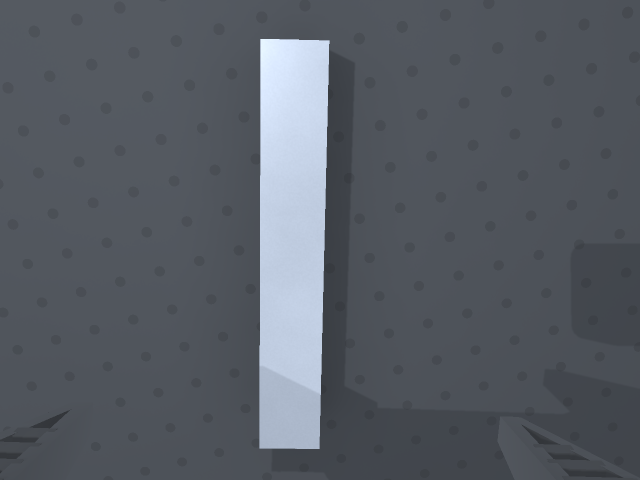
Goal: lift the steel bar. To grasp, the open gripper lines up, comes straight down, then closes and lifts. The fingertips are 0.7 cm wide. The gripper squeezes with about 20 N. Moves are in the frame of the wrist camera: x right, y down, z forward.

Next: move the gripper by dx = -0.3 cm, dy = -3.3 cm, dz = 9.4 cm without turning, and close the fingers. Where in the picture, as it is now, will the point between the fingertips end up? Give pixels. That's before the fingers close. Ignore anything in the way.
(299, 267)

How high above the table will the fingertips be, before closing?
2.3 cm

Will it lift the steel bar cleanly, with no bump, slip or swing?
Yes

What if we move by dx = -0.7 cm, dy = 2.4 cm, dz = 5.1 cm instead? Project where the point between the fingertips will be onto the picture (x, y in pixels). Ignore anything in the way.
(281, 451)

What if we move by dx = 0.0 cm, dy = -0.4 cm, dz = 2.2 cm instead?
(300, 384)

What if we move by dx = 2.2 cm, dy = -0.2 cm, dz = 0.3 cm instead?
(386, 410)
